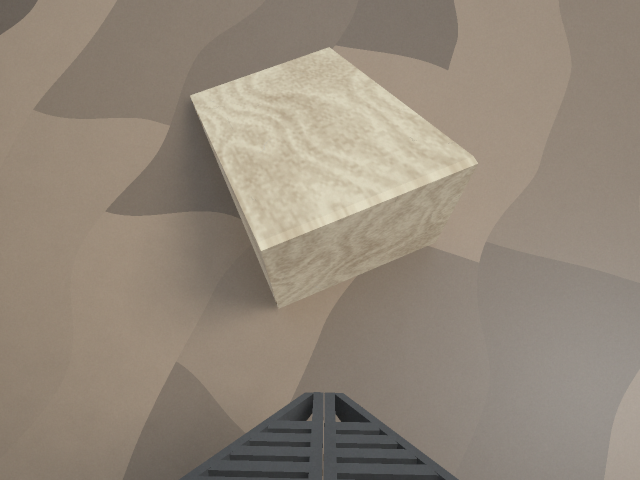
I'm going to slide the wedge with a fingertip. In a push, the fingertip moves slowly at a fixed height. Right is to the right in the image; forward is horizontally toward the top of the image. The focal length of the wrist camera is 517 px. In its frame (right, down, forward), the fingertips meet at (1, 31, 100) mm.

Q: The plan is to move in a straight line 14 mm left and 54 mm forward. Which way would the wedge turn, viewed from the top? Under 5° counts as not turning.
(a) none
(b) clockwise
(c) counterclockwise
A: b

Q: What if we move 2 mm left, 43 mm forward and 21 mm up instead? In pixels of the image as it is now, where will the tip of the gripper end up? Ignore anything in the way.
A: (310, 153)

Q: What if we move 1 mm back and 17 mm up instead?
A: (324, 398)

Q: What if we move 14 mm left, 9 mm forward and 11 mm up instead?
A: (244, 343)

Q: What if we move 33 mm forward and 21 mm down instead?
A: (323, 273)
